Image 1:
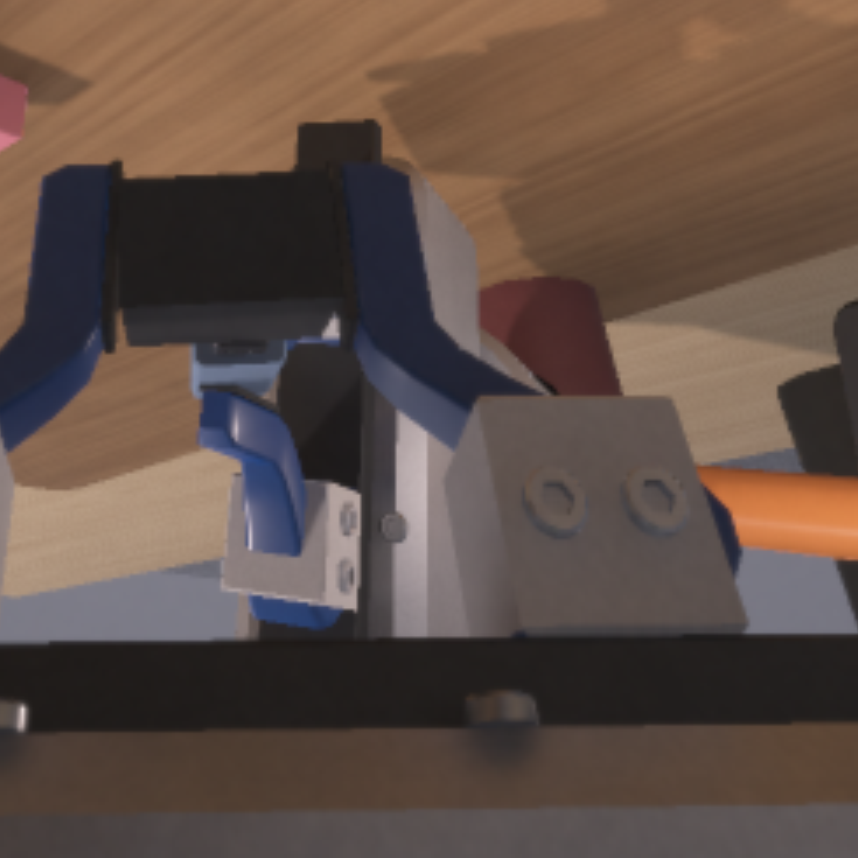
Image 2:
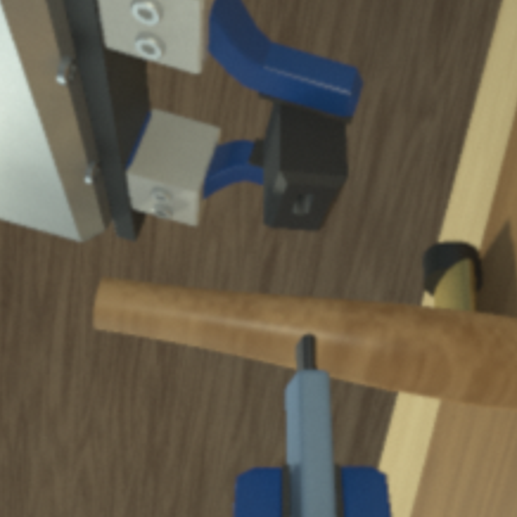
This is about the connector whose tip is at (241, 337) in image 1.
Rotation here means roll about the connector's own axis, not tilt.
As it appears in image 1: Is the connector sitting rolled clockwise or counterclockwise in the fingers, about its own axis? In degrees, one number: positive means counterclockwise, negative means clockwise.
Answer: 10
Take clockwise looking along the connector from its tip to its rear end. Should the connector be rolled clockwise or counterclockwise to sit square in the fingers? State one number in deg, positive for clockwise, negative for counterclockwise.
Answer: 10
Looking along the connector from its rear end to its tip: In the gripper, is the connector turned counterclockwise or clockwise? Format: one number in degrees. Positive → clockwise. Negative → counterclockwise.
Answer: 10
